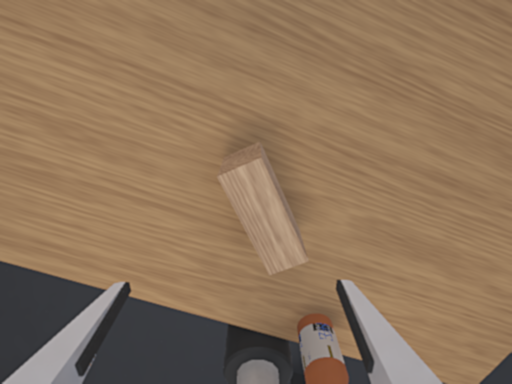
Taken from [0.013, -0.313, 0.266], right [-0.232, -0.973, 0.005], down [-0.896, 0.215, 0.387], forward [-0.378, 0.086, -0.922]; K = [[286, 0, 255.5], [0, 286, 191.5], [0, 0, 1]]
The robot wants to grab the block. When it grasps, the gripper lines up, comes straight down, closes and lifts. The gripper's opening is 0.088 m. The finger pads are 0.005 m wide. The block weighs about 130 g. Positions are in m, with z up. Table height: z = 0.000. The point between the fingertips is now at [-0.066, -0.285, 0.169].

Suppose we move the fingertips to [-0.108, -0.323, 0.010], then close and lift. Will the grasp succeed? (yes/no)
no

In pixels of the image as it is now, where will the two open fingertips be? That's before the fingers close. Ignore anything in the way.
[248, 199] and [337, 198]
